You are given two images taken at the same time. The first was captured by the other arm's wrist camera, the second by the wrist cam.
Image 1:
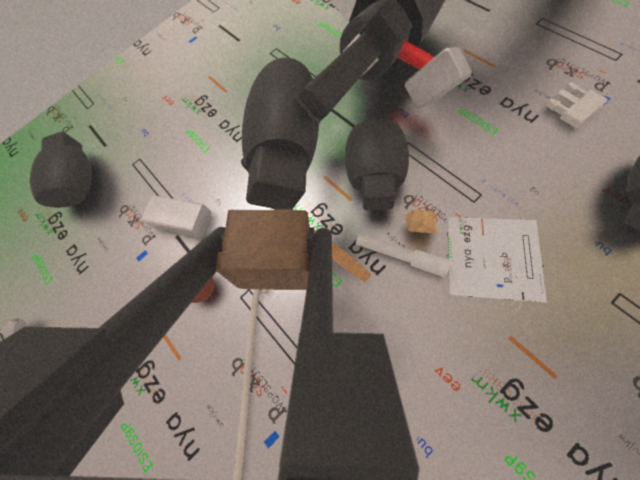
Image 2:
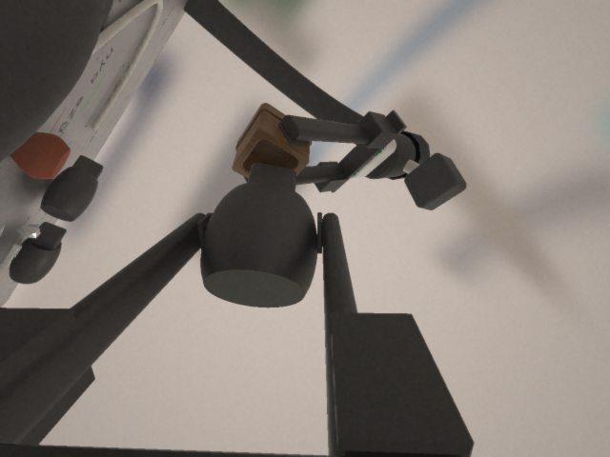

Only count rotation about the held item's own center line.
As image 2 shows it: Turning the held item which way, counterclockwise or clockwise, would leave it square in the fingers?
Counterclockwise
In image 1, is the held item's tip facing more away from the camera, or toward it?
Toward
